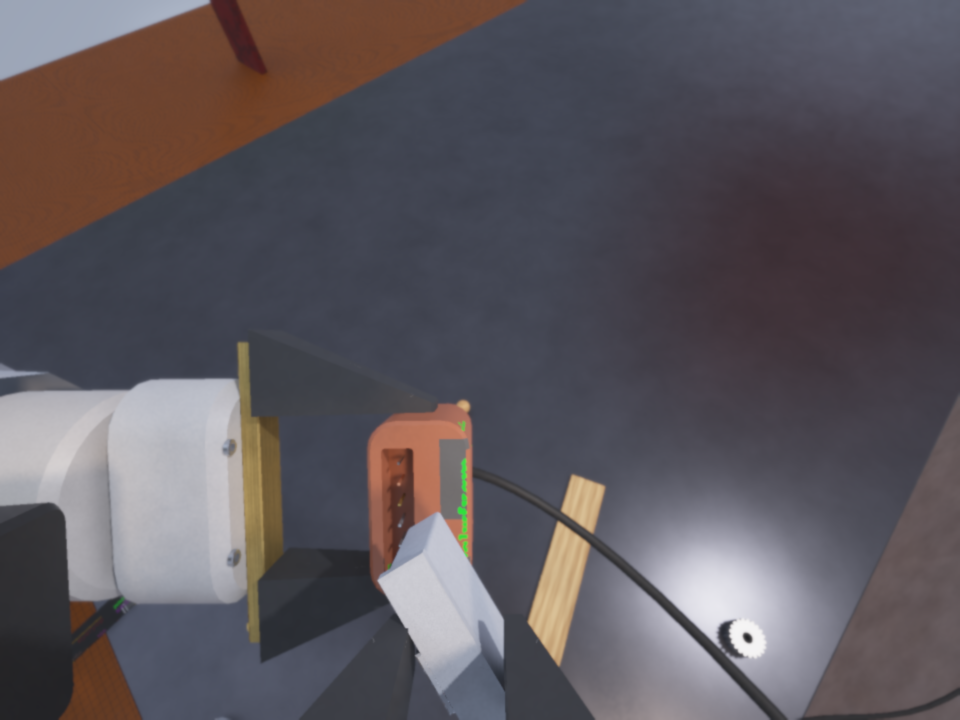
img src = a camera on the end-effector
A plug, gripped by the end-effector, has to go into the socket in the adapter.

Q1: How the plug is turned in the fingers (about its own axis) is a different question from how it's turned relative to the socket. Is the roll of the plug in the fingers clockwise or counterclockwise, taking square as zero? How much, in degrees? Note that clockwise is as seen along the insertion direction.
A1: Counterclockwise, 31°
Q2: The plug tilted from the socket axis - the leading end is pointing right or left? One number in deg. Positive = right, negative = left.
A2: 2
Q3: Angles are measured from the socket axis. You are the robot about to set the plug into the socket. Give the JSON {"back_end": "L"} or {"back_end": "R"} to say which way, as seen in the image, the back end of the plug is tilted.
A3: {"back_end": "L"}
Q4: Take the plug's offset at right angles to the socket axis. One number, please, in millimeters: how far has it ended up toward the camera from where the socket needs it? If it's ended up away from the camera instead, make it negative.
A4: -3.1 mm
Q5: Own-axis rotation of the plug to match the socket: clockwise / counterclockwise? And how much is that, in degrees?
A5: Clockwise, 30°
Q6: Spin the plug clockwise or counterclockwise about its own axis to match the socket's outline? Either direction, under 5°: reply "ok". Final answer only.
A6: Clockwise
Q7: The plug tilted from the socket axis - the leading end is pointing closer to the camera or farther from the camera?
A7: Farther
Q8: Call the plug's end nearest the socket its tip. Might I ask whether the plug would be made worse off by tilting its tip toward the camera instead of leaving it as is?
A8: No
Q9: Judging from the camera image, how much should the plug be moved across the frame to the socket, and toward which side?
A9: 21.1 mm toward the left
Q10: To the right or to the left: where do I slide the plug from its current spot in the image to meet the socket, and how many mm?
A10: To the left, 21.1 mm
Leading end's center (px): [466, 593]
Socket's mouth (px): [398, 517]
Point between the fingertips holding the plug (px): [458, 638]
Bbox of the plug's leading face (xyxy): [407, 510, 527, 678]
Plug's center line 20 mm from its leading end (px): [462, 650]
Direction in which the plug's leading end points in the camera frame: [0.01, 0.02, 1.00]
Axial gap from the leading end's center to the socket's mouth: 23.9 mm
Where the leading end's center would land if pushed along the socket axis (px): [468, 544]
